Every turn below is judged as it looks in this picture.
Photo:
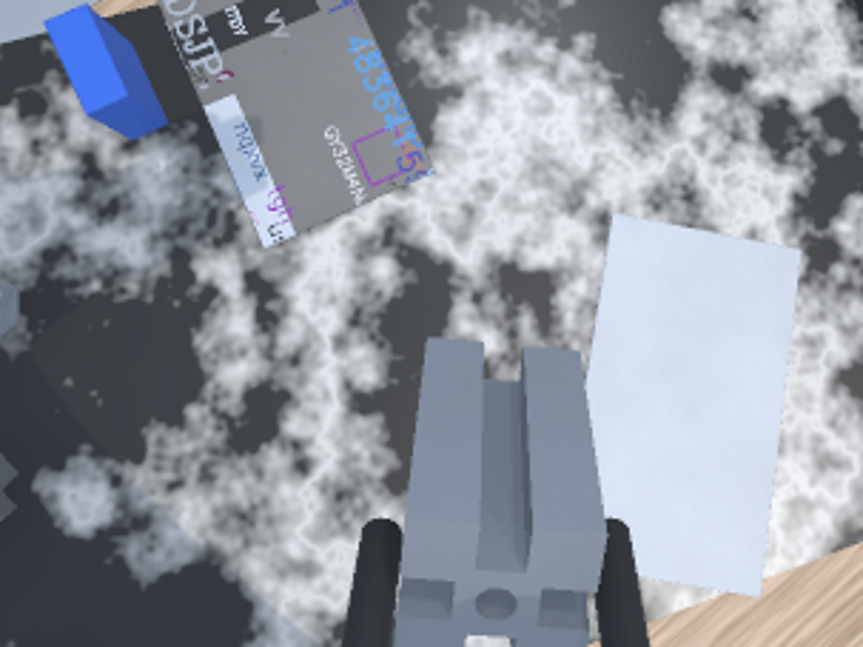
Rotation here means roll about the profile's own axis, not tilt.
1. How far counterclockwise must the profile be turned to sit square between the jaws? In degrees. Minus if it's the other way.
6
